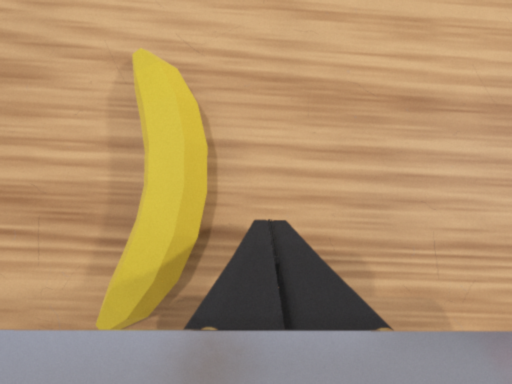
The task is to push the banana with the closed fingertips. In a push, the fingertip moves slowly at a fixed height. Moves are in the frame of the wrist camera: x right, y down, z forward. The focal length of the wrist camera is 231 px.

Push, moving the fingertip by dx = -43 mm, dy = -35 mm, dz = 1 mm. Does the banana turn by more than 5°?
Yes

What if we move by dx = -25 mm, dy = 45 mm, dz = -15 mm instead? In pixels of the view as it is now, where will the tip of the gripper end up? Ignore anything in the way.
(209, 348)

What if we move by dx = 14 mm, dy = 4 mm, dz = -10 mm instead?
(305, 240)

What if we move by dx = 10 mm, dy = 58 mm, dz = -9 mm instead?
(295, 369)

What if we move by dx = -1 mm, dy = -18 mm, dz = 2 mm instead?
(266, 189)

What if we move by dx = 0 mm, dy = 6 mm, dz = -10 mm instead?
(271, 246)
